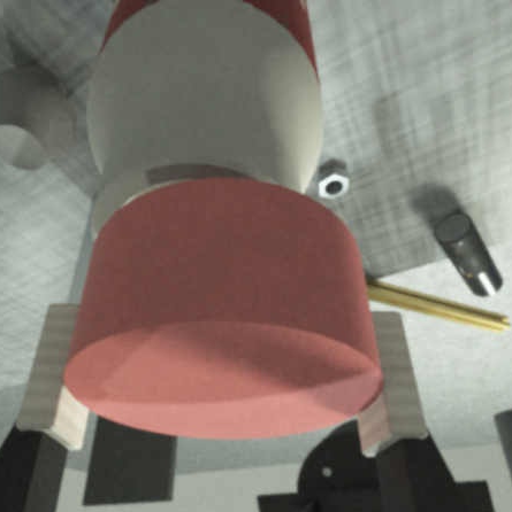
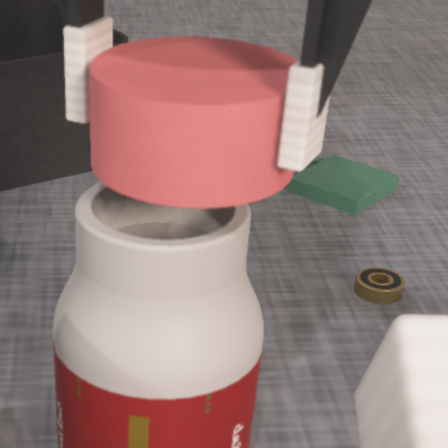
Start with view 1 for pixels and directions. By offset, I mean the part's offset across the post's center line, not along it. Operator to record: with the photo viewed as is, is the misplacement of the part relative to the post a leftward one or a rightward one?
Rightward
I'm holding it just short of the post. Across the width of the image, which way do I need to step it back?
To the left.
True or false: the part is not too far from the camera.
True
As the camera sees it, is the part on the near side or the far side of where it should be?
the near side
